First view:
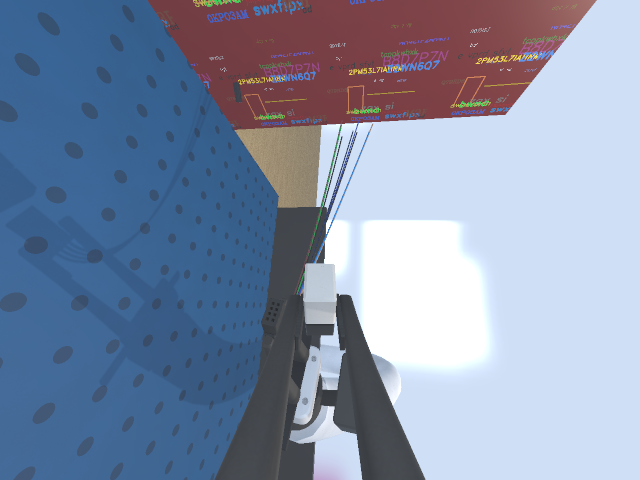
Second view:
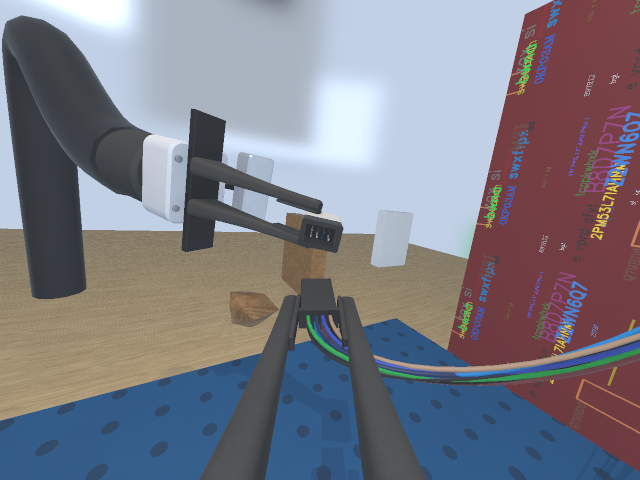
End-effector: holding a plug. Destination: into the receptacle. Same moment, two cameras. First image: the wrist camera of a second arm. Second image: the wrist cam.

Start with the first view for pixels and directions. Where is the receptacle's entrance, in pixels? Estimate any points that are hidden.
(320, 316)
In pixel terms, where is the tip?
(272, 311)
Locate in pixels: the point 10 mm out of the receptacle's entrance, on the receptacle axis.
(320, 325)
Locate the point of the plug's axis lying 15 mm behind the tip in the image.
(274, 322)
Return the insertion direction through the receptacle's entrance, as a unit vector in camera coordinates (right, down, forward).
[0.00, -0.72, -0.69]
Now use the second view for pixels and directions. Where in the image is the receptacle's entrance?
(320, 235)
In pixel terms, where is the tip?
(315, 285)
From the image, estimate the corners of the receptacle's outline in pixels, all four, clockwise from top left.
(306, 223), (338, 230), (333, 248), (302, 241)
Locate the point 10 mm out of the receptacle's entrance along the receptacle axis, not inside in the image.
(320, 241)
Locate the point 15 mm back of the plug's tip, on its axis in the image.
(317, 303)
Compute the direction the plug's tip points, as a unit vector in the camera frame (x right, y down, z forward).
[-0.06, -0.36, 0.93]
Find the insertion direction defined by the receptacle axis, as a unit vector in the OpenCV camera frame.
[0.01, -0.27, 0.96]
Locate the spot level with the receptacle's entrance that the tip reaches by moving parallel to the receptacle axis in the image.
(316, 284)
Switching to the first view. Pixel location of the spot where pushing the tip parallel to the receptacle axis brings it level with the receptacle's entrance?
(272, 310)
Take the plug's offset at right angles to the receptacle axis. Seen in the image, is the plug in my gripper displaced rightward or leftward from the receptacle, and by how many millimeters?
Leftward, 24 mm
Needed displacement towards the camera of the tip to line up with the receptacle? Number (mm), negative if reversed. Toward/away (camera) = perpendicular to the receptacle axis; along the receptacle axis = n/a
9
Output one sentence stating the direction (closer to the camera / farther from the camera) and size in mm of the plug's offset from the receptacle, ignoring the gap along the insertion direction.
The plug is 9 mm farther from the camera.
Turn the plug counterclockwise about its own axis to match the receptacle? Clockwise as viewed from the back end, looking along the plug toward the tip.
No
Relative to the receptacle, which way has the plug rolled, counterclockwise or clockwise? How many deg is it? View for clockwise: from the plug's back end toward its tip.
11.4° counterclockwise
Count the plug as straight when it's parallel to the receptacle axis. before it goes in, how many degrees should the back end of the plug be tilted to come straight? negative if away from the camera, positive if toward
+6.2°
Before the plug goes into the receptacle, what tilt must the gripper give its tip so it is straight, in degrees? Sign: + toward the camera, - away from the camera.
-6.2°
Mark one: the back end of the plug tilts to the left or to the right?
left
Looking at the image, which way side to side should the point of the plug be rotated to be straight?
Left
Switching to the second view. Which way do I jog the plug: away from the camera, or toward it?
toward
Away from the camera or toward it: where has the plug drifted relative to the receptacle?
Away from it
